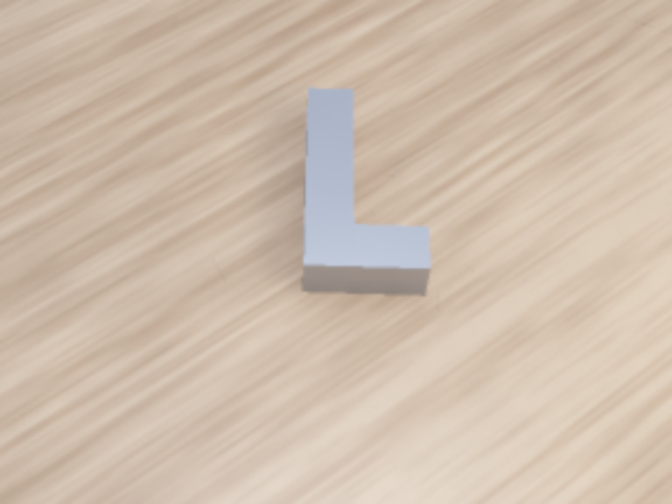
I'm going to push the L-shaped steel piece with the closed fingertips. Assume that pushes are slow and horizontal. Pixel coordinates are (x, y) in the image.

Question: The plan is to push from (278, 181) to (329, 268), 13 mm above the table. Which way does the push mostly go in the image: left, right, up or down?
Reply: down

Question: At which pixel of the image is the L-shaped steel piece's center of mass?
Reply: (343, 204)

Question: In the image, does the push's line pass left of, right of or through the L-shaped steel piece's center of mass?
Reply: Left of it

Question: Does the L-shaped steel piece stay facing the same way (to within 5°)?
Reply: No
